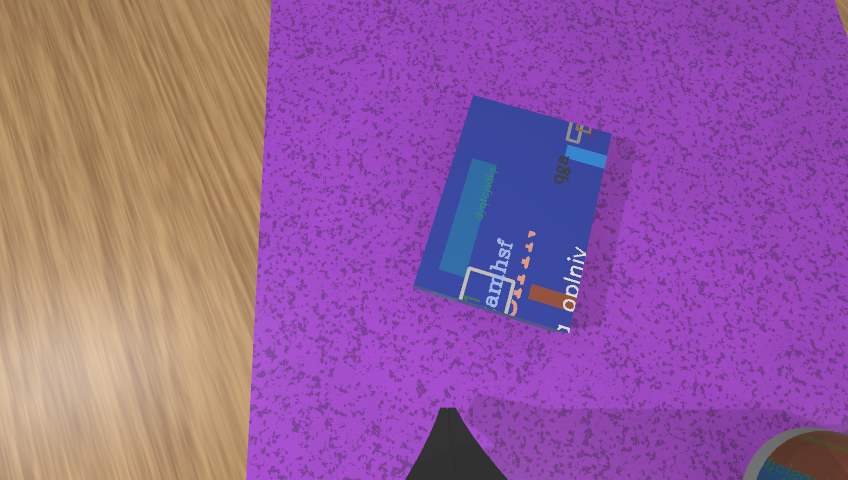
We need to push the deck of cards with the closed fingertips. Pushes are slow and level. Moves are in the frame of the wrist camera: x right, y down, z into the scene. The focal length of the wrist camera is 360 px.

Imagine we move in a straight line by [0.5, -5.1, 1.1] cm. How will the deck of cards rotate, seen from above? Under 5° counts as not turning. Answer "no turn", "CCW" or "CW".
CW

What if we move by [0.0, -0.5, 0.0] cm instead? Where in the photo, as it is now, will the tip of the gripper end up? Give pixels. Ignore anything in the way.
[447, 401]

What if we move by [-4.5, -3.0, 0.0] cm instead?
[322, 334]

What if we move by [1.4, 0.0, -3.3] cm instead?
[509, 477]
